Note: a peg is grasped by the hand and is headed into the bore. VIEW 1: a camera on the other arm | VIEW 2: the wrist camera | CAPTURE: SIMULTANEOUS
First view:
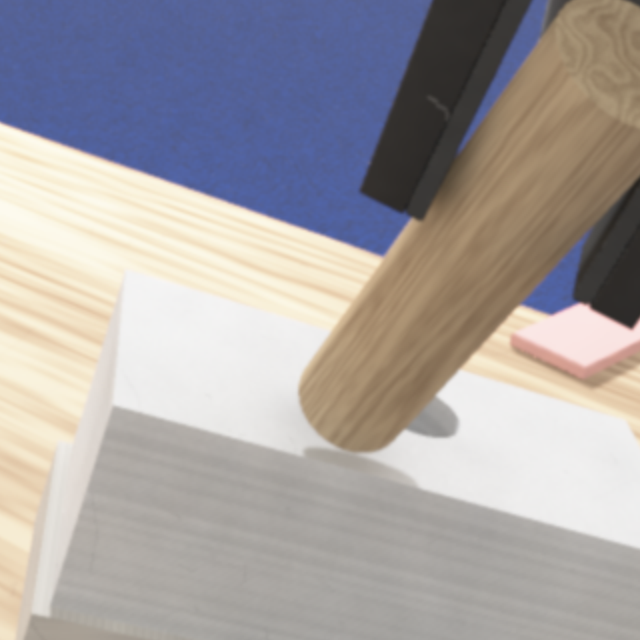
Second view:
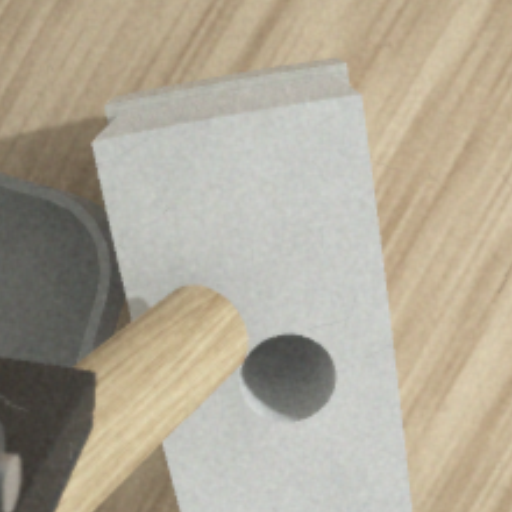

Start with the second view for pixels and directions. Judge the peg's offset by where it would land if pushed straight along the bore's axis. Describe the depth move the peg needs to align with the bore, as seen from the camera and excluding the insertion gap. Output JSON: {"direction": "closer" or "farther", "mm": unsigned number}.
{"direction": "farther", "mm": 12.1}
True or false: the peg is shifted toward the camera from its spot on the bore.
True
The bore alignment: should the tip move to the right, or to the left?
right
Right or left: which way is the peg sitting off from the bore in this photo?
left
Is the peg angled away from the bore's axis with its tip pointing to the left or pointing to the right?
right
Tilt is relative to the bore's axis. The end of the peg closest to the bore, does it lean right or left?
It leans right.
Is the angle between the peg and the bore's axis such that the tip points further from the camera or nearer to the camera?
nearer
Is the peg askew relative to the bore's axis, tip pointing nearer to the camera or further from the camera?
nearer
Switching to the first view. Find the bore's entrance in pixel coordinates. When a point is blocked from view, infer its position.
(411, 406)
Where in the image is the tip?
(351, 401)
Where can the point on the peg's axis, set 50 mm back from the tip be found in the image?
(514, 202)
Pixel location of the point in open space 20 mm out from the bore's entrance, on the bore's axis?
(460, 301)
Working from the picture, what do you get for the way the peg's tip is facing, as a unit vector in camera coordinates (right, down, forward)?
[-0.37, 0.38, 0.85]
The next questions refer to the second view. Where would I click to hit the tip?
(203, 331)
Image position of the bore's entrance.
(288, 379)
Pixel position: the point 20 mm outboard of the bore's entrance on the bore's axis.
(295, 428)
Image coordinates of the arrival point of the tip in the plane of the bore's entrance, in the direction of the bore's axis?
(203, 322)
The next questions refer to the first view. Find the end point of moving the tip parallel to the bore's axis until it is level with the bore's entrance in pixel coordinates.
(341, 425)
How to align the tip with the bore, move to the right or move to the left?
right
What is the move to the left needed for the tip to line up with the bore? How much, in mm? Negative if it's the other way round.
-9.0
